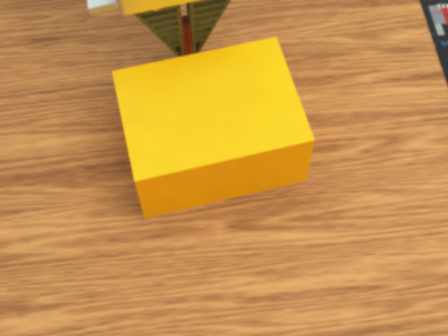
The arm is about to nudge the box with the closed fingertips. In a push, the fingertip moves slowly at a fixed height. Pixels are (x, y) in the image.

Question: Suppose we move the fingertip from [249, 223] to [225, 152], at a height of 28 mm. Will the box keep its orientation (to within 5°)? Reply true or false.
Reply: true
